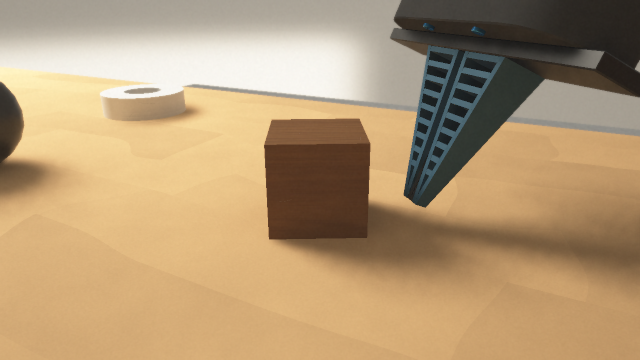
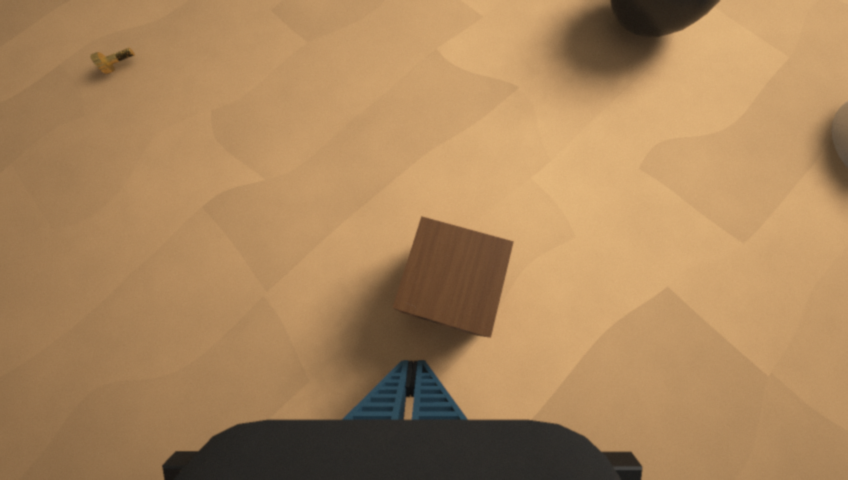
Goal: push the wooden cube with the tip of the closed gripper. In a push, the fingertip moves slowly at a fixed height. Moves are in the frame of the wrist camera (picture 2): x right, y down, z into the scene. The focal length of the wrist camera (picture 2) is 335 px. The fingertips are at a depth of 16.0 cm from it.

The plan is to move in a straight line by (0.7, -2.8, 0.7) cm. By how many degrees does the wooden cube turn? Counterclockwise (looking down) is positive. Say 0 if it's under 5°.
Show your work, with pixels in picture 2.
The push goes from (413, 365) to (427, 304).
In picture 2, it goes mostly up.
The center of mass is at (451, 280).
The push's line passes left of the center of mass.
Pushing up, left of the center of mass, turns it clockwise.
Answer: -6
